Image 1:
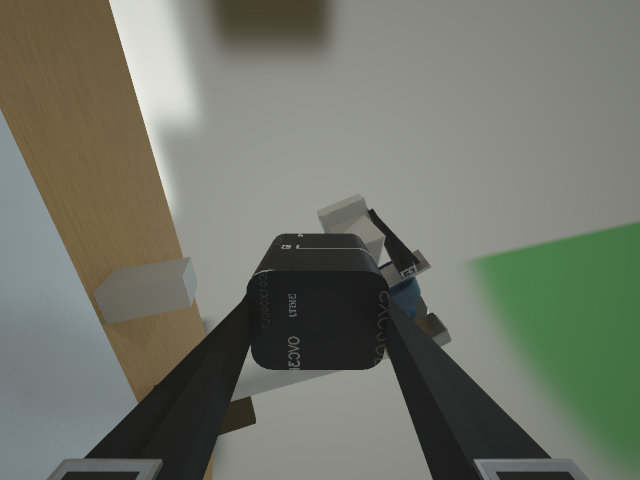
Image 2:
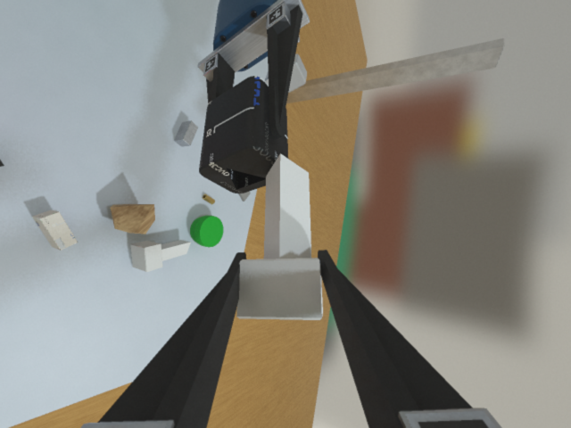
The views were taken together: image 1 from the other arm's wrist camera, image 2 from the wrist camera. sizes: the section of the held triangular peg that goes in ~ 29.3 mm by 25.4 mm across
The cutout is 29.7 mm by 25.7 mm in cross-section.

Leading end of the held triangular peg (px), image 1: [367, 258]
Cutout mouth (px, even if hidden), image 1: [309, 261]
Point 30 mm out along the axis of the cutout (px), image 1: [310, 246]
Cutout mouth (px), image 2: [243, 179]
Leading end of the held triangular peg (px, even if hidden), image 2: [285, 166]
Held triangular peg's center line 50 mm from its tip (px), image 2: [285, 242]
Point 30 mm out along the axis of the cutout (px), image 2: [241, 218]
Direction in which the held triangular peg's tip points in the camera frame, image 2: [0.00, -0.95, 0.31]
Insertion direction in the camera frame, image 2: [-0.02, -0.93, 0.36]
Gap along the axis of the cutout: 1.0 mm
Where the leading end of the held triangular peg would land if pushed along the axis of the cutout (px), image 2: [285, 165]
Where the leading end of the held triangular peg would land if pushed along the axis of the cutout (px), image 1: [367, 258]

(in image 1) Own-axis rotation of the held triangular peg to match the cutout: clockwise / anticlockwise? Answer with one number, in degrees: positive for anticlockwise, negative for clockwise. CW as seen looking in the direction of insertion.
22

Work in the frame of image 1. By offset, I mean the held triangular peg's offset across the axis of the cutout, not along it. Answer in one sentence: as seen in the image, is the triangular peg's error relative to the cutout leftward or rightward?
Its error is rightward.

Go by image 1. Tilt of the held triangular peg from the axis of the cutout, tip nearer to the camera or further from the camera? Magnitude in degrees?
Further, 3°

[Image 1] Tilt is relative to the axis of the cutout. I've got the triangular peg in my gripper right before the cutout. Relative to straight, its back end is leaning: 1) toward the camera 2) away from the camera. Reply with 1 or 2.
1

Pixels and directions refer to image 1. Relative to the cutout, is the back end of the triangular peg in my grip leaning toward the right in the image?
No

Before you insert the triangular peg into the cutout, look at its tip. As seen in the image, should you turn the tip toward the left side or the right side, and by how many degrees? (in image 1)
The left side, 2 degrees

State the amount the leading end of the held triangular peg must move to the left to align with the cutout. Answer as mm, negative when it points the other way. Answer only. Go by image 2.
27.9

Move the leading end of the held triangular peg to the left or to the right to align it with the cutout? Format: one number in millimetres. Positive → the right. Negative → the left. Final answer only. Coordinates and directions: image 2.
-27.9
